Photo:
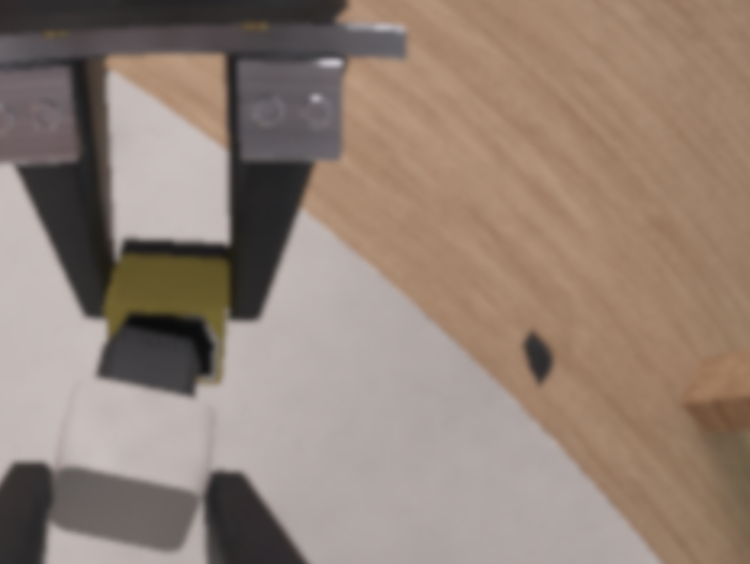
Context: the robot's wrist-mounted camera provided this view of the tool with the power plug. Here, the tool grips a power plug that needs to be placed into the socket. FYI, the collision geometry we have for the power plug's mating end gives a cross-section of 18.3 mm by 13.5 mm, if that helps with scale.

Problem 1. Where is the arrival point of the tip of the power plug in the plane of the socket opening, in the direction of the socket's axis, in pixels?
[152, 344]

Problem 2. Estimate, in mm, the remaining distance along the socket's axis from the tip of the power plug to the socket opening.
5 mm

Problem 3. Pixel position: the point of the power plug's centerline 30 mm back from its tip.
[127, 485]

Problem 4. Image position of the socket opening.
[165, 345]

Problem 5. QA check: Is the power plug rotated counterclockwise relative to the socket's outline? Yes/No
No

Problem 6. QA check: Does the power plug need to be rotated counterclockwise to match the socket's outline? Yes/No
Yes

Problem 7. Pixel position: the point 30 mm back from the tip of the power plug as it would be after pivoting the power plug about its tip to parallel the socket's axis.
[130, 480]

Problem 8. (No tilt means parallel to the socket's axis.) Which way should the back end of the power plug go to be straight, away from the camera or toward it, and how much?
Toward the camera, 3 degrees.

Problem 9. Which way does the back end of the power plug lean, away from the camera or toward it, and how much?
Away from the camera, 3 degrees.

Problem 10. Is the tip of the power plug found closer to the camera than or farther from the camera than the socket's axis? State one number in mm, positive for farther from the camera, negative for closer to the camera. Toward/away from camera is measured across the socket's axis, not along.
0

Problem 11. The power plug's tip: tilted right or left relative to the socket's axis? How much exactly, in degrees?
right, 1°
